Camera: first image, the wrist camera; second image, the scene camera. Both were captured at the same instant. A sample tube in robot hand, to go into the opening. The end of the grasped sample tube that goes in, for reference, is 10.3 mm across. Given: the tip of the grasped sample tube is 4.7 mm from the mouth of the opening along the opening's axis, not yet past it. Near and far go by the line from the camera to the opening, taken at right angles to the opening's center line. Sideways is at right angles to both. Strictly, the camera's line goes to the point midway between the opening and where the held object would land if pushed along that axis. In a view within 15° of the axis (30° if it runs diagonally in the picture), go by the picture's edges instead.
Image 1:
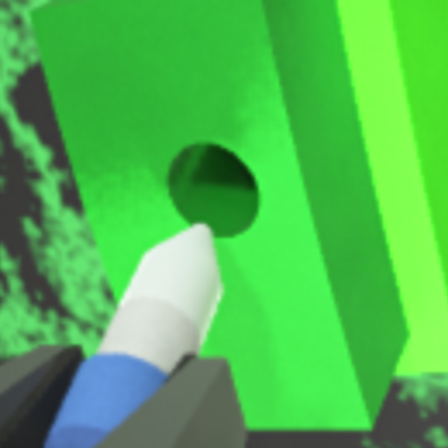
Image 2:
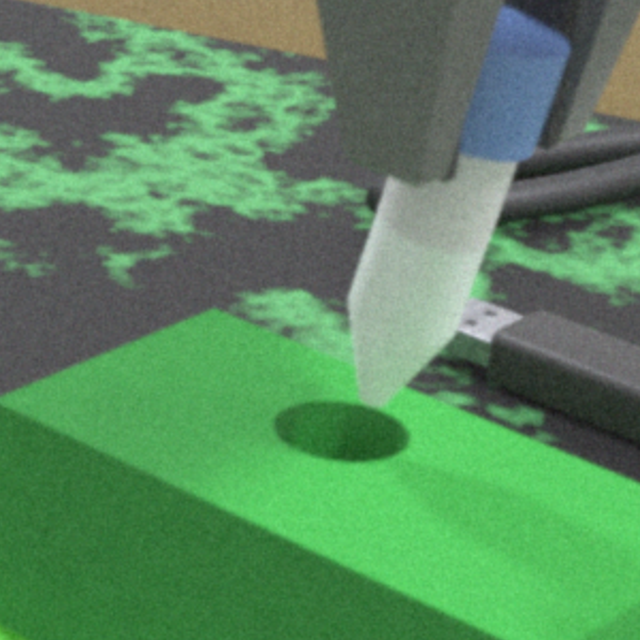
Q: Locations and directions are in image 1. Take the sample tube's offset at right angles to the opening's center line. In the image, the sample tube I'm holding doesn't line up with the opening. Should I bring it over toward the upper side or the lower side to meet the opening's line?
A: upper

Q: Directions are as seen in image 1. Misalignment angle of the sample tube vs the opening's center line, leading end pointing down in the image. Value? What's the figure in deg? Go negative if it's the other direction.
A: -11

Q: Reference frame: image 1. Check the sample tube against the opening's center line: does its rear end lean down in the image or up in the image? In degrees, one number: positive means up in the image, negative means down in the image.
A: -11

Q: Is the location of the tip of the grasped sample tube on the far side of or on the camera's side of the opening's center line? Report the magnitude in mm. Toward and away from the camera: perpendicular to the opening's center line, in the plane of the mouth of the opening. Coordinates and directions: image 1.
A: 2.3 mm to the far side

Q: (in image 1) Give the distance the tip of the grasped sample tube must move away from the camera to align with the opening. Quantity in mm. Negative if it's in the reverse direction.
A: -2.3

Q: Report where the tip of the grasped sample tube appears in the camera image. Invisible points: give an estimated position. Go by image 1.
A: [202, 232]

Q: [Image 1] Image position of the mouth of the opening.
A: [212, 191]

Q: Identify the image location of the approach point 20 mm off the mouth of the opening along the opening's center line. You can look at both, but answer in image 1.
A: [141, 269]

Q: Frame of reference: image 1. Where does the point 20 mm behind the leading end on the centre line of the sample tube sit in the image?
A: [153, 342]

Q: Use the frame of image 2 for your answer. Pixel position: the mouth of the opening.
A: [341, 430]

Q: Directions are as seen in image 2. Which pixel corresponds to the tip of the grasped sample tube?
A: [372, 399]

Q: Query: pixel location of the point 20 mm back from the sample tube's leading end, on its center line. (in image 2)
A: [437, 212]

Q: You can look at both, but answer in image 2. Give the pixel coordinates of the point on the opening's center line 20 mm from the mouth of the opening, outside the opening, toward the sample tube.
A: [364, 237]

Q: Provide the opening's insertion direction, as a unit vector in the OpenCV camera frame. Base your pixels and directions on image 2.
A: [-0.05, 0.90, 0.43]

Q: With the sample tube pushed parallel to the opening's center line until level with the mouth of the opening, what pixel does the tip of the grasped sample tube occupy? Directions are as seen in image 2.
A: [366, 444]

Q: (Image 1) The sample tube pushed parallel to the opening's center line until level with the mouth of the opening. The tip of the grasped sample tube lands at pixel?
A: [216, 215]

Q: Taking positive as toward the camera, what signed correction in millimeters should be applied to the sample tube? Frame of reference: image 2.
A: -2.2 mm
